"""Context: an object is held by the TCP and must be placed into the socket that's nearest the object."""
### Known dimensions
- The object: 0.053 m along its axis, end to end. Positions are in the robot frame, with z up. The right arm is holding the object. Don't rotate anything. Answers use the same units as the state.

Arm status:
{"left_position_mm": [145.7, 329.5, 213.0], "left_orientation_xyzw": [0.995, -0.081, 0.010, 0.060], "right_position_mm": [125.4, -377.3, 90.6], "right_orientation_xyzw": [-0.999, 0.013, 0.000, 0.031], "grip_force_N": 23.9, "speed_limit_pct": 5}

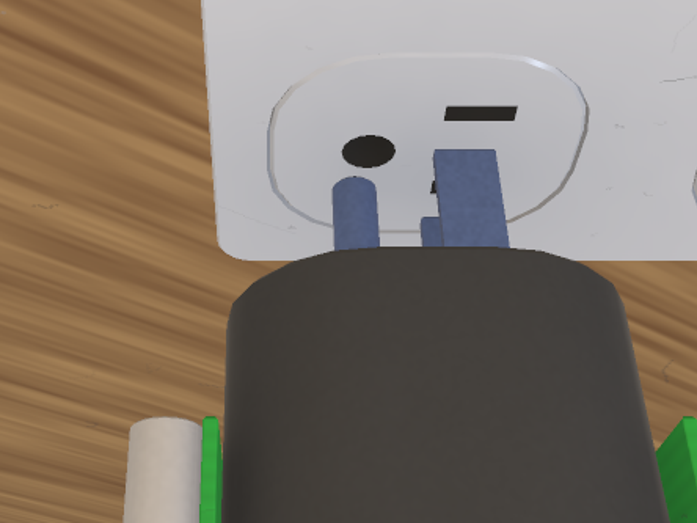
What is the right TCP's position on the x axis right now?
125.4 mm
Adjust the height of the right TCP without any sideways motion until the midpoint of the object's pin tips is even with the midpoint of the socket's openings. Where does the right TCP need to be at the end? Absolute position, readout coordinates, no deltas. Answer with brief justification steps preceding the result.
Now at [125.4, -377.3, 90.6]
Move by [0.0, 0.0, -1.7]
x: 125.4 + 0.0 = 125.4
y: -377.3 + 0.0 = -377.3
z: 90.6 - 1.7 = 88.9
Answer: [125.4, -377.3, 88.9]
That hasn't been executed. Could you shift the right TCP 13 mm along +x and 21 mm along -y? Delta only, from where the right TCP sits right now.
[13.0, -21.0, 0.0]
